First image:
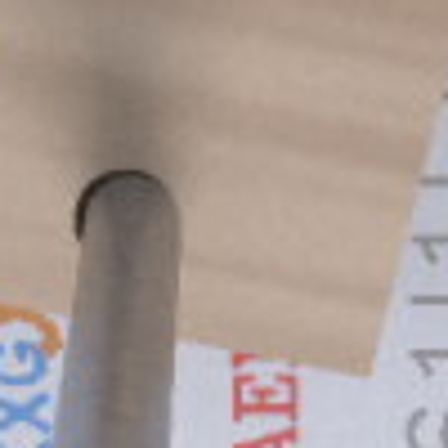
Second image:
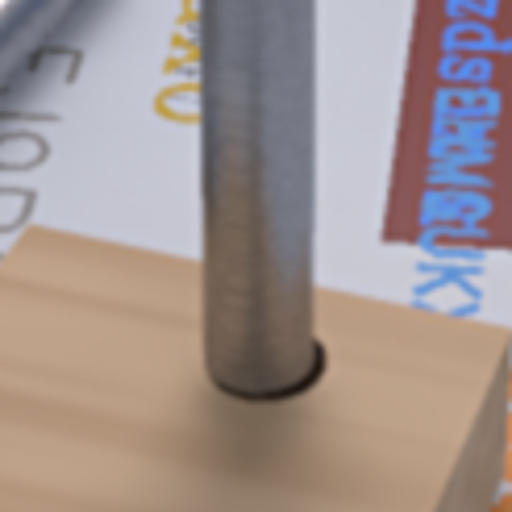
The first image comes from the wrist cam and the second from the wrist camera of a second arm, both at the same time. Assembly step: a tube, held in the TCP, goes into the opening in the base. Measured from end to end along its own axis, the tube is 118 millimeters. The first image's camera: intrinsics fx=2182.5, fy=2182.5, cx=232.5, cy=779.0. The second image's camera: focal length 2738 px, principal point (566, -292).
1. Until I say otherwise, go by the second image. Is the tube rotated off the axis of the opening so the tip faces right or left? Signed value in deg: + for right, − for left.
0
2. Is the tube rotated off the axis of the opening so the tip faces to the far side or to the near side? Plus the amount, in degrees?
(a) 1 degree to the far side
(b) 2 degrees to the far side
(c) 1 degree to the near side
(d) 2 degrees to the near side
d
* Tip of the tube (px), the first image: (133, 224)
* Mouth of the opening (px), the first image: (126, 222)
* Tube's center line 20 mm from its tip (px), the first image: (125, 301)
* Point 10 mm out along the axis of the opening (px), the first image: (121, 255)
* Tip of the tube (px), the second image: (258, 356)
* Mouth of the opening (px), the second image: (266, 361)
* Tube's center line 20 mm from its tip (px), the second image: (258, 169)
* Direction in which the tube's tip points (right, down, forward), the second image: [-0.05, 0.90, 0.42]
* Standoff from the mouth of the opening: 0 mm
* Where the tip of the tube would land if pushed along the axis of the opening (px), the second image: (258, 359)
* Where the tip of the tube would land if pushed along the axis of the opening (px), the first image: (133, 223)
